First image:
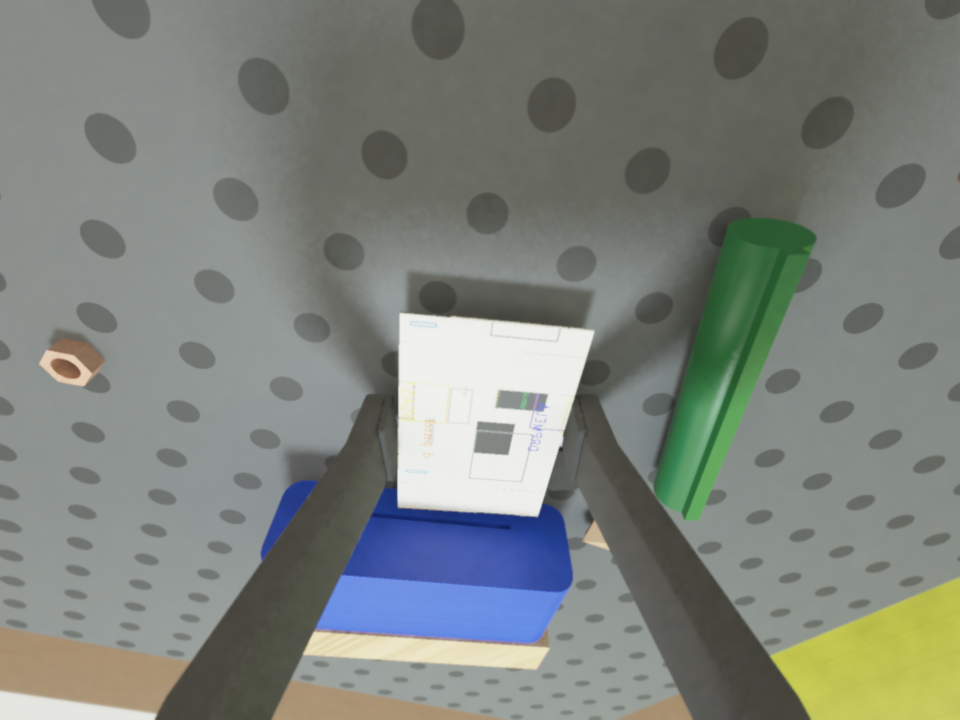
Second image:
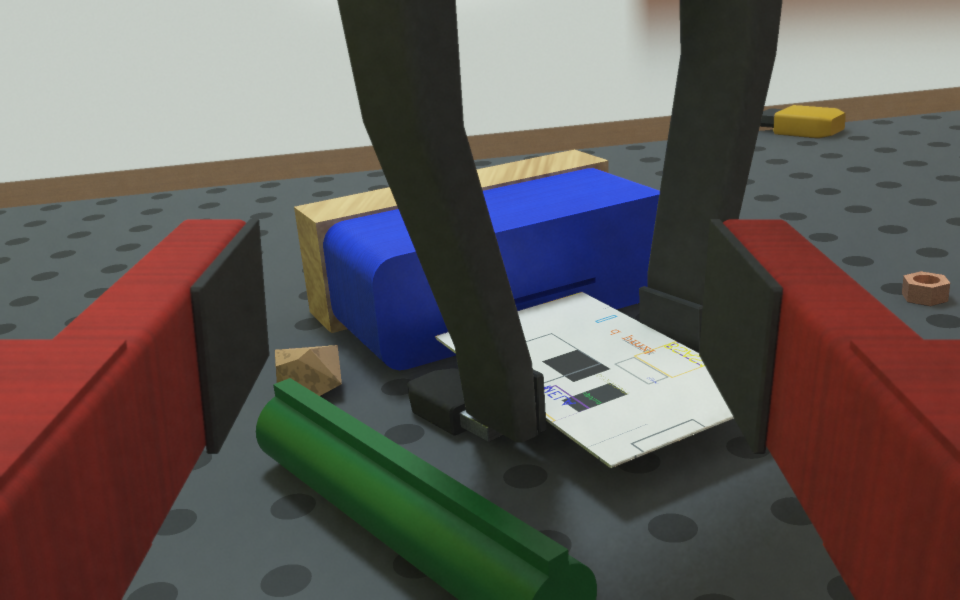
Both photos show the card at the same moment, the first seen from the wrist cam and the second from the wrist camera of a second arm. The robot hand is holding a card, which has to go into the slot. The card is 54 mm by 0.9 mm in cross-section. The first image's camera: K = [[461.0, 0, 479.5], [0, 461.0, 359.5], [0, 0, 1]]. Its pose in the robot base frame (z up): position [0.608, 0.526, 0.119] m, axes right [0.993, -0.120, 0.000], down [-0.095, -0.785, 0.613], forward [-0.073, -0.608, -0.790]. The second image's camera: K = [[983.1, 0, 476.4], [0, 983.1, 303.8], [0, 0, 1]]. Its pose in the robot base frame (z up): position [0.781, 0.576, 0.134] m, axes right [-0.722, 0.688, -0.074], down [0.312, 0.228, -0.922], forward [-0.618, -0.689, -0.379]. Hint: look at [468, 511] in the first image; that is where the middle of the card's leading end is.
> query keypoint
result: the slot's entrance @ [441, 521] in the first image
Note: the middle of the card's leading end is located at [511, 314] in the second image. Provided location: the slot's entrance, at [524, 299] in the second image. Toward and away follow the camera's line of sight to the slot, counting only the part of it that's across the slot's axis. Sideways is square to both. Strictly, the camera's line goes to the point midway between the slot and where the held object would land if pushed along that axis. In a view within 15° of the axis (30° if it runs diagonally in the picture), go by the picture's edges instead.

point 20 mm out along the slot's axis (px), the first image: [447, 490]
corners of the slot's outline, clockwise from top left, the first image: [372, 512], [509, 525], [509, 529], [371, 516]
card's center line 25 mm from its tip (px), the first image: [475, 468]
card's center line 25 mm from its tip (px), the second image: [556, 342]
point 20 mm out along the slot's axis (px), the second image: [556, 318]
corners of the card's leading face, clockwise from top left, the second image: [439, 334], [578, 292], [578, 295], [439, 337]
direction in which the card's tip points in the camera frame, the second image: [-0.50, -0.32, 0.80]
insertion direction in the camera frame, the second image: [-0.46, -0.31, 0.83]
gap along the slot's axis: 8.1 mm
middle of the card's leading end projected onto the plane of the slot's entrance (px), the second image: [499, 306]
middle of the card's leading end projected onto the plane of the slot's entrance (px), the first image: [465, 523]
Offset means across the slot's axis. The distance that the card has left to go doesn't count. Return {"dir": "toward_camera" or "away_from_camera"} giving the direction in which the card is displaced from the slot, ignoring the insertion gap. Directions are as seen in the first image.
{"dir": "away_from_camera"}
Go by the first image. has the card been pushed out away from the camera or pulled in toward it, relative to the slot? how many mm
pushed out away from the camera, 1.6 mm
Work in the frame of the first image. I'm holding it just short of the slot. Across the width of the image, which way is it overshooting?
To the right.
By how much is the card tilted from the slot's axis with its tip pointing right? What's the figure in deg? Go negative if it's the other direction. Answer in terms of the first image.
3
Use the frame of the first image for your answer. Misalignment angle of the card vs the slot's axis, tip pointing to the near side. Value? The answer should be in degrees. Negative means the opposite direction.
1
